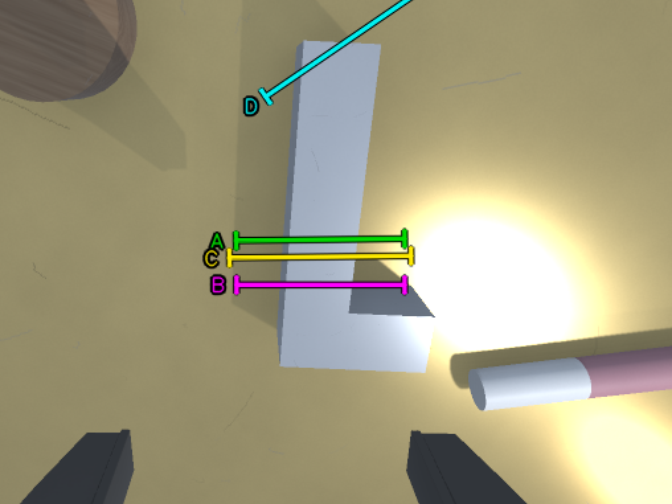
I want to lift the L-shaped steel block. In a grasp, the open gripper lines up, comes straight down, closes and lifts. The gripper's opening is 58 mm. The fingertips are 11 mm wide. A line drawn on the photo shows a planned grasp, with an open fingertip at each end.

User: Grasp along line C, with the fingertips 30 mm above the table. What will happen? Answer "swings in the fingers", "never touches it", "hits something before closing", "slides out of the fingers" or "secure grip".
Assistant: never touches it
